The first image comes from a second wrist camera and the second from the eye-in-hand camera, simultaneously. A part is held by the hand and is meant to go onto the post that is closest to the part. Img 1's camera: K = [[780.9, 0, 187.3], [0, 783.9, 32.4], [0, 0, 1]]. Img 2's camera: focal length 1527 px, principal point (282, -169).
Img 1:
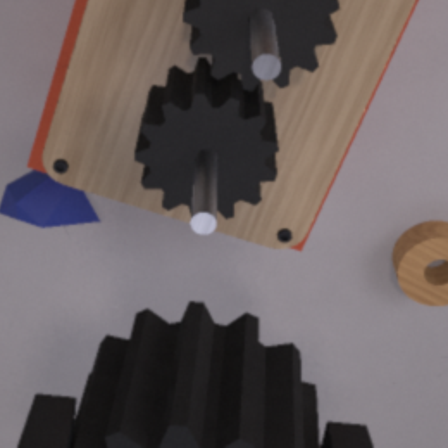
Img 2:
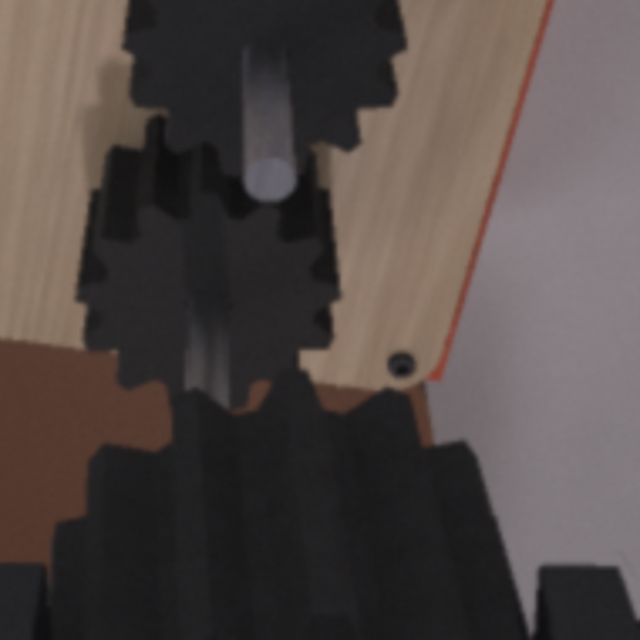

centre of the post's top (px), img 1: (203, 223)
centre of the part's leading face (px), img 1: (201, 394)
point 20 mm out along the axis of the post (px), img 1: (200, 292)
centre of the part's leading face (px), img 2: (276, 549)
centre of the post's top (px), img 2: (270, 179)
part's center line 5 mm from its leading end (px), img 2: (282, 606)
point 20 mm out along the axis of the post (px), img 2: (275, 311)
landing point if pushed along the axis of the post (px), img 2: (264, 197)
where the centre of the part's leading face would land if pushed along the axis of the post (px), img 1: (208, 215)
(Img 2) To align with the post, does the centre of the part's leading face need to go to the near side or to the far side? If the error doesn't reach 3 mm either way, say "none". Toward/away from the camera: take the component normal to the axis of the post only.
none
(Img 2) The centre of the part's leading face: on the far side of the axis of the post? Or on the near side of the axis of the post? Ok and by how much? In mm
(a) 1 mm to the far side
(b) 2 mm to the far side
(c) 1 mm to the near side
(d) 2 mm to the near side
b
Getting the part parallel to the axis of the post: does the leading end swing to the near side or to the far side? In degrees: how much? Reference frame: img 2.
0°
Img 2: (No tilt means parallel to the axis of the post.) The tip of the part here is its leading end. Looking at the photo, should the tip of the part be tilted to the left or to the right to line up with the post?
To the right.
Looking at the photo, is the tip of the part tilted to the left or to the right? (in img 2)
To the left.
